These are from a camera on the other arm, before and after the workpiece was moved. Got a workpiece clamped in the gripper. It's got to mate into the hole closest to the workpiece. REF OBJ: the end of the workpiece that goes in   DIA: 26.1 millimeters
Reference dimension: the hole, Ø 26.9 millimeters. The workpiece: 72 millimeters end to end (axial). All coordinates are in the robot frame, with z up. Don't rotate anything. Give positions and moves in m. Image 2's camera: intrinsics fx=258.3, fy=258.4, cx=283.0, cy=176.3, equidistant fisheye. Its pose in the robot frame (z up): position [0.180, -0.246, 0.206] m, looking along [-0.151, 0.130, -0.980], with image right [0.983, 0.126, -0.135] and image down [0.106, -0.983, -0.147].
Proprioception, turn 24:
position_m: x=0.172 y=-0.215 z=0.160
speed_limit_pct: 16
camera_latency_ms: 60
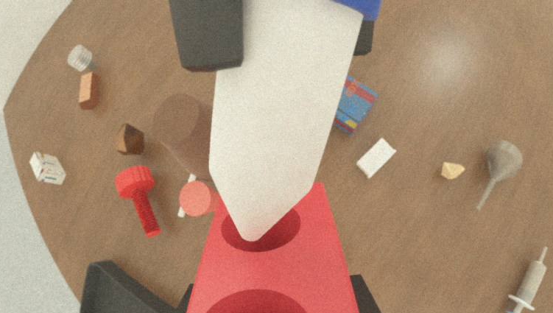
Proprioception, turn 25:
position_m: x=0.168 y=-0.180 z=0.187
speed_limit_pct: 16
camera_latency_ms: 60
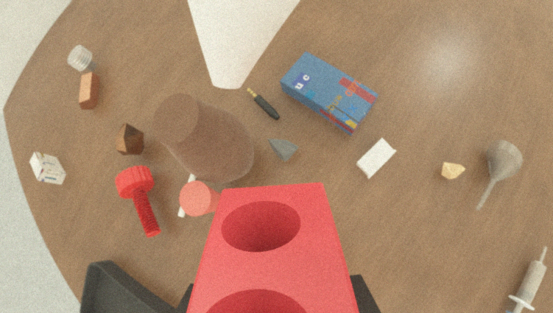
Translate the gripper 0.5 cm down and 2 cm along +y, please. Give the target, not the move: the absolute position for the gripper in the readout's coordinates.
x=0.168 y=-0.160 z=0.182
